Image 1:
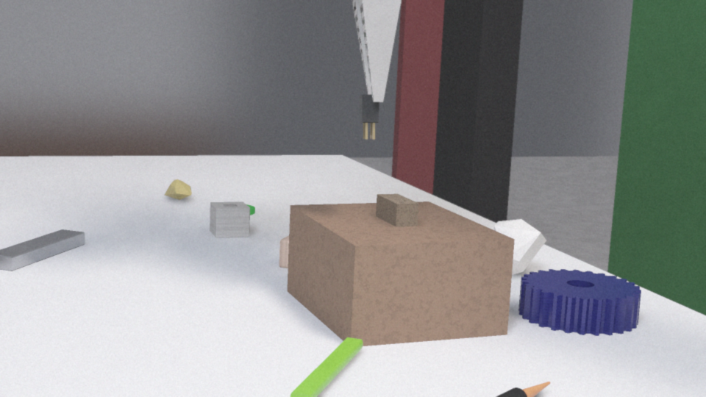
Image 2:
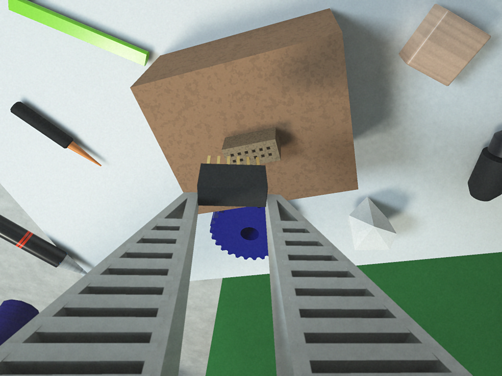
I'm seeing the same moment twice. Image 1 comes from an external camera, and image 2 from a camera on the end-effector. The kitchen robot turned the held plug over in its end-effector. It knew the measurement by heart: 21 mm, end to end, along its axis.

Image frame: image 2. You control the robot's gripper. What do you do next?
Swing the held plug's back end 6° left and 3° farther from the camera, pivoting on its leading end. Turn it 19° counterclockwise, as seen from its back end. Shift the held plug 6.8 mm right and 15.4 mm farther from the camera. Then slide it straight in.
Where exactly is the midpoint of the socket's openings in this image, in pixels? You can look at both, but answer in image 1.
[397, 198]
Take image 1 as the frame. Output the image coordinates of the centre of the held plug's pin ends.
[368, 138]
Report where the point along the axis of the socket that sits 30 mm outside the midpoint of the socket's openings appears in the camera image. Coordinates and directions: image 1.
[400, 138]
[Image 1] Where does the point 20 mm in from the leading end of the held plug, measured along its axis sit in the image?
[369, 97]
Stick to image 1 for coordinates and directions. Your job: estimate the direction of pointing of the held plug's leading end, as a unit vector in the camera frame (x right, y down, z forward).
[0.00, 1.00, 0.08]
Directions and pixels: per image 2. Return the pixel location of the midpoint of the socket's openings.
[251, 155]
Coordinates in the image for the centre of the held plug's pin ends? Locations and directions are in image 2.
[233, 161]
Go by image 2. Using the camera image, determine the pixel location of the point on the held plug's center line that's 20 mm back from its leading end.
[232, 194]
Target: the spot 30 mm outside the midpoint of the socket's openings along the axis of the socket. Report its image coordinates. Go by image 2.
[245, 196]
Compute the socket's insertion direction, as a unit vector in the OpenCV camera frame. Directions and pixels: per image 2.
[0.08, -0.62, 0.78]
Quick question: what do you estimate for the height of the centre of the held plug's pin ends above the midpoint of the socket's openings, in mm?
30.0 mm
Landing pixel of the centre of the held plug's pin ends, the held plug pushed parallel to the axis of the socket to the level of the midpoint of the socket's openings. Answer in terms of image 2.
[241, 123]
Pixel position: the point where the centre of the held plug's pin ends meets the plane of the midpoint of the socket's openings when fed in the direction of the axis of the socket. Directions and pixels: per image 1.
[365, 199]
